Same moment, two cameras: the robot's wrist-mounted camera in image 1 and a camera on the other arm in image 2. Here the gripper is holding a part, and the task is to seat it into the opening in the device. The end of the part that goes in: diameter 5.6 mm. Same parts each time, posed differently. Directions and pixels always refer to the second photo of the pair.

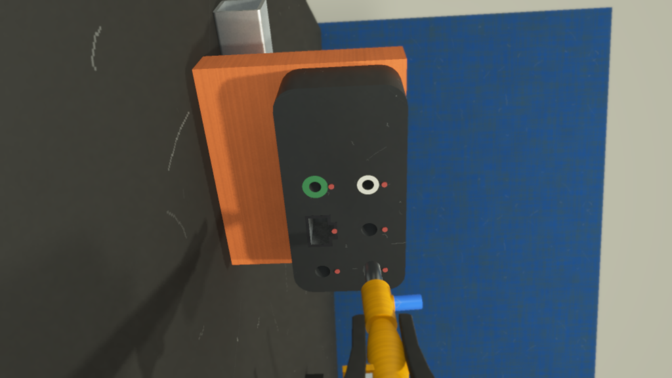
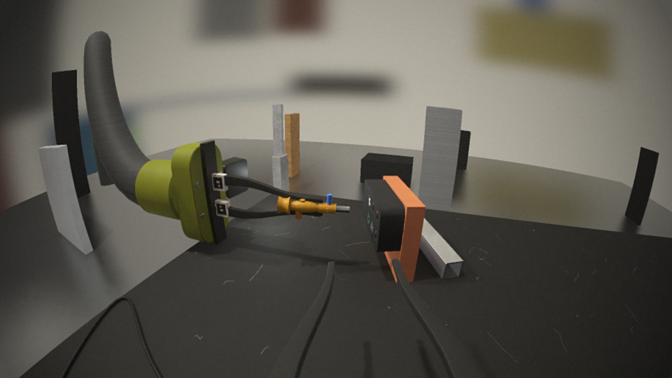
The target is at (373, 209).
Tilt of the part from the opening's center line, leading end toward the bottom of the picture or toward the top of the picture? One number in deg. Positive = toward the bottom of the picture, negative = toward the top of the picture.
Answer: 4.2

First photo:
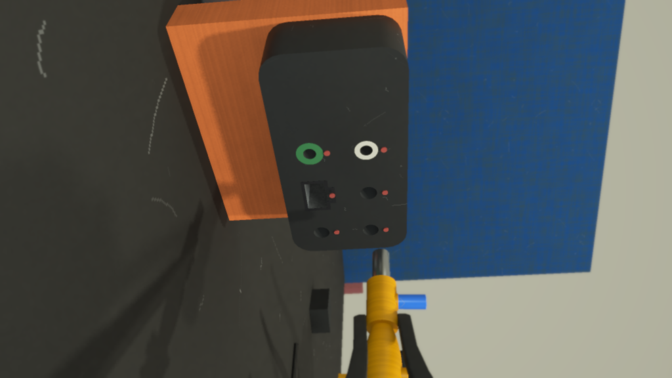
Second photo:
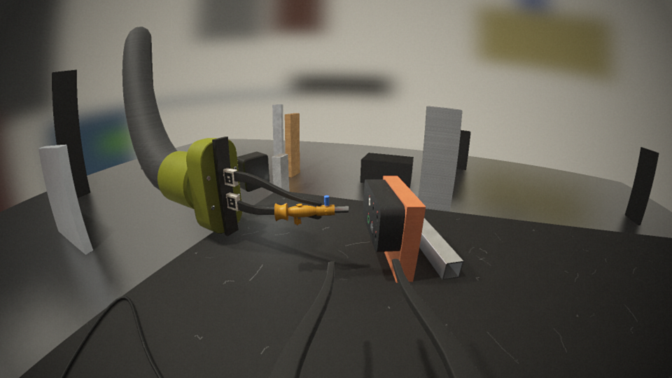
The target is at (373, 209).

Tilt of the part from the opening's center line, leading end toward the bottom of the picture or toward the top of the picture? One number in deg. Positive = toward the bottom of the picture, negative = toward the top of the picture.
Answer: -2.2

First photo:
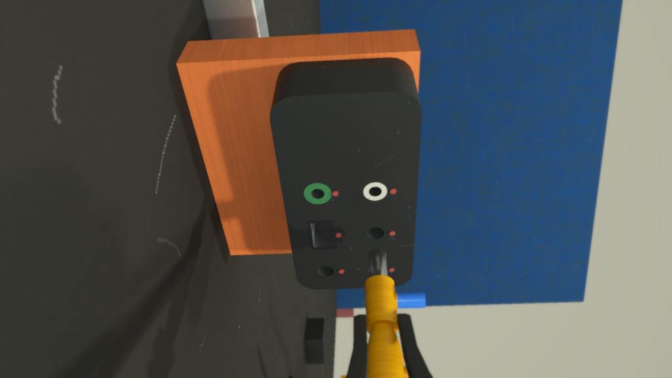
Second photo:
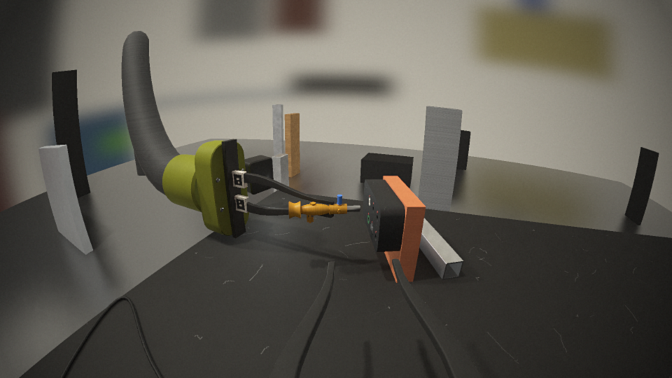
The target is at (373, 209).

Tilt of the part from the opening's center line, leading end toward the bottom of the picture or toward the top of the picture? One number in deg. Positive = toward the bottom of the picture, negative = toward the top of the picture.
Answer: -1.0

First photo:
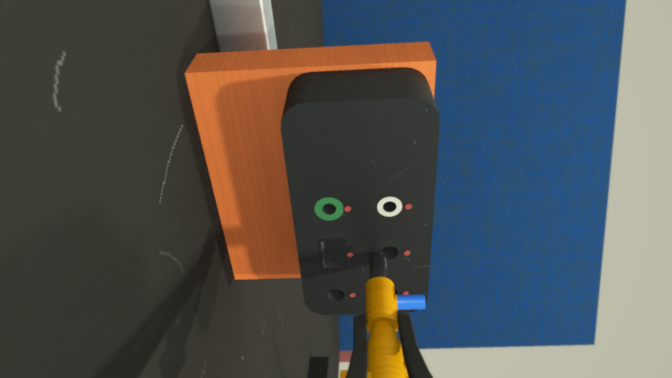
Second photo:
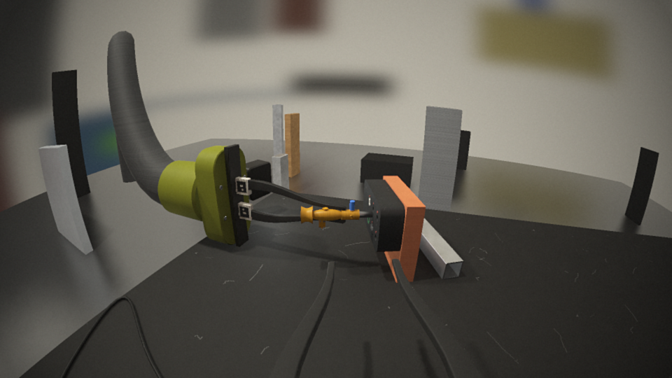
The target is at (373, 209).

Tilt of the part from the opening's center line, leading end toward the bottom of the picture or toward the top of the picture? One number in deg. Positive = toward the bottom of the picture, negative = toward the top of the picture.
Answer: 0.0

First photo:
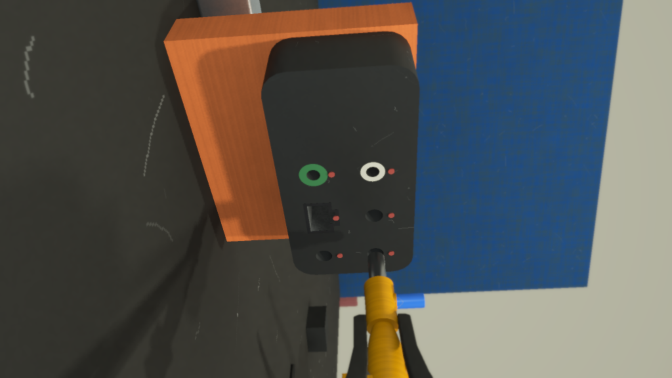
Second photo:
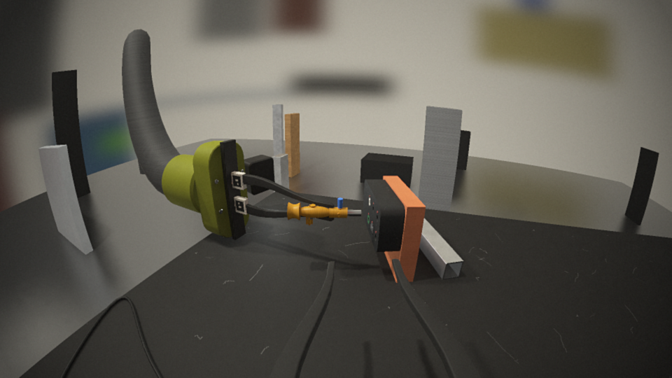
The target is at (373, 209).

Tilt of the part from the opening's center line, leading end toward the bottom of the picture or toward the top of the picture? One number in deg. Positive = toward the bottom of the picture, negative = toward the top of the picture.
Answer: 1.9
